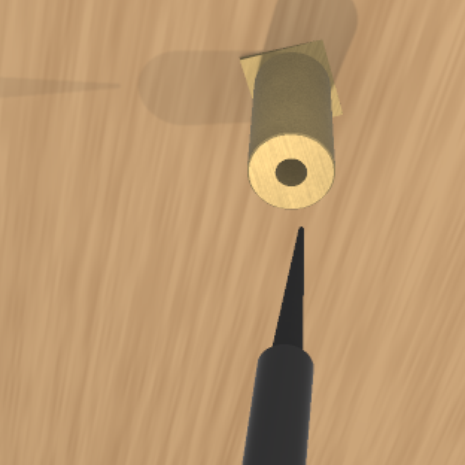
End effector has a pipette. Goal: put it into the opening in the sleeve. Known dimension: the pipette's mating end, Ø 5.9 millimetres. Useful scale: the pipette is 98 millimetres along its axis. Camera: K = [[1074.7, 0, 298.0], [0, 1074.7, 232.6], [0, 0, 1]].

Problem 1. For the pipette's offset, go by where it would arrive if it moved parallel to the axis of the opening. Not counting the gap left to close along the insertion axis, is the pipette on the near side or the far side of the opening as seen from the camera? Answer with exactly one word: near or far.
near
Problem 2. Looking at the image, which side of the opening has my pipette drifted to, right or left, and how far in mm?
Right, 2.2 mm
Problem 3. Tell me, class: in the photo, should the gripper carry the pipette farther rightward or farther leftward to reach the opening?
It should carry it farther leftward.
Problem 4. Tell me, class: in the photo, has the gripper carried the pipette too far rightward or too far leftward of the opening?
It has carried it too far rightward.
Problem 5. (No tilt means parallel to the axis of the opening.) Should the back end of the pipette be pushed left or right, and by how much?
Right, 4°
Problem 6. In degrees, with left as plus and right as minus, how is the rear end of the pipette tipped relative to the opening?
+4°
